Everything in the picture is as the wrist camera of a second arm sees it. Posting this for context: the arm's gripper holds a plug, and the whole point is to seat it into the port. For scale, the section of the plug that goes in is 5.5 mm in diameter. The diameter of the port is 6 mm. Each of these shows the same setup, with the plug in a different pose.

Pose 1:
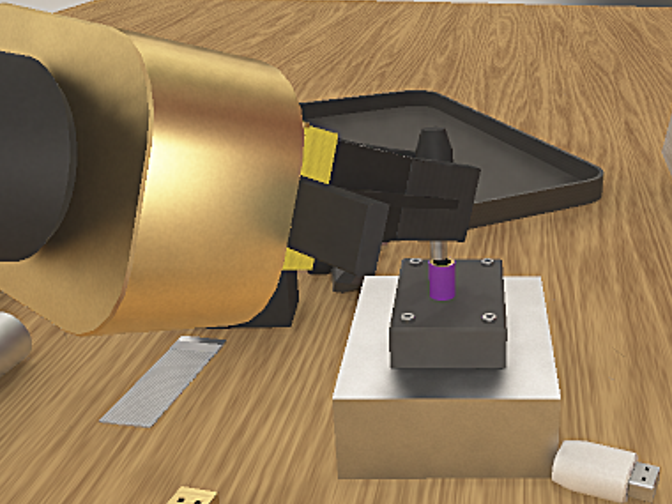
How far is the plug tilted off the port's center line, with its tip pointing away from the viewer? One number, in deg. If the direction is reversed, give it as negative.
-7
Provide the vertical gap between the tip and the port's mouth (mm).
0.4 mm

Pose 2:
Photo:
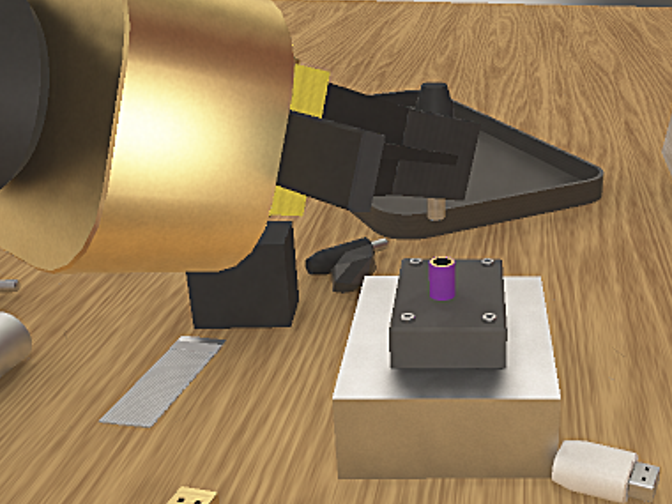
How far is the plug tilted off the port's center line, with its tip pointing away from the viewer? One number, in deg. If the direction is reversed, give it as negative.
0
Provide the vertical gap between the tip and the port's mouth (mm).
15.8 mm

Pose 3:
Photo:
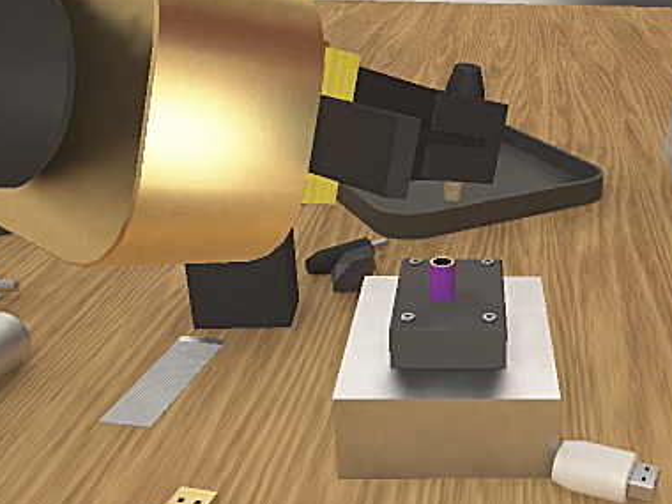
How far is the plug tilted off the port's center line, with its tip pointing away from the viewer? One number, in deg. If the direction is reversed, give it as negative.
6
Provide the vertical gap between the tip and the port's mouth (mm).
22.8 mm

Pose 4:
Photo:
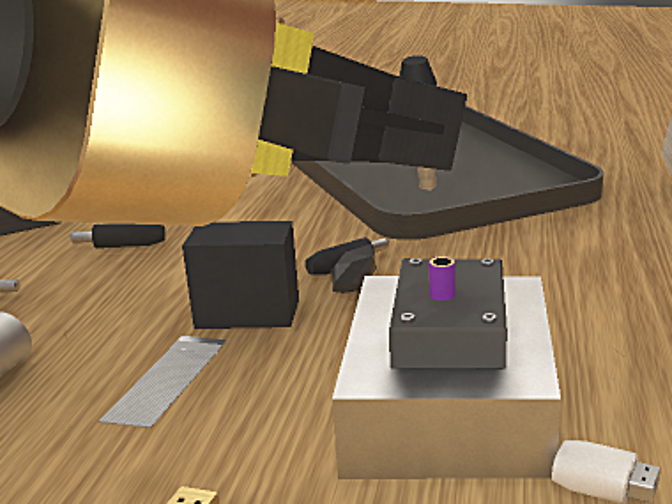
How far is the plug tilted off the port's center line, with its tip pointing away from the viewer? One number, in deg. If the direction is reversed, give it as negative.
8
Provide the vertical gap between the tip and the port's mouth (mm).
22.8 mm

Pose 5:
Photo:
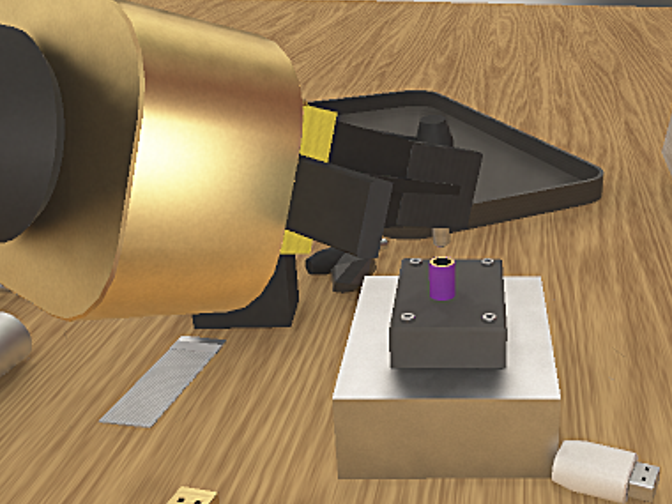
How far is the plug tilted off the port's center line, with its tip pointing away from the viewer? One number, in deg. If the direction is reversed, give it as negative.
6
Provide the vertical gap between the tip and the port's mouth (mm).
6.2 mm

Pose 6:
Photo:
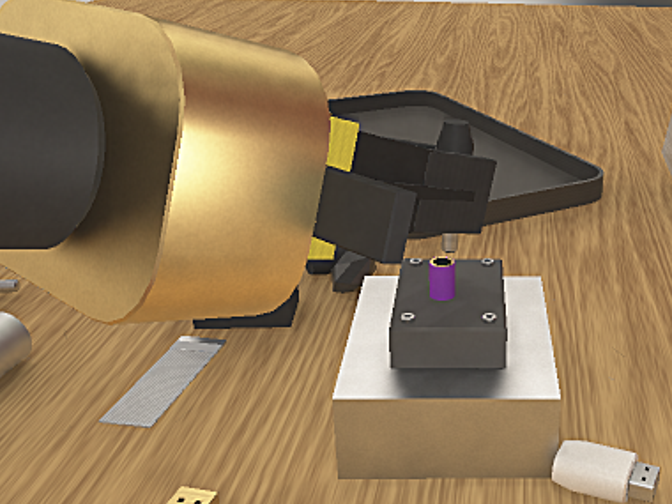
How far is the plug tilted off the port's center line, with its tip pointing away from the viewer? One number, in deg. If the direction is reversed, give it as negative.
-3
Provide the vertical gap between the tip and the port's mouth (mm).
2.6 mm
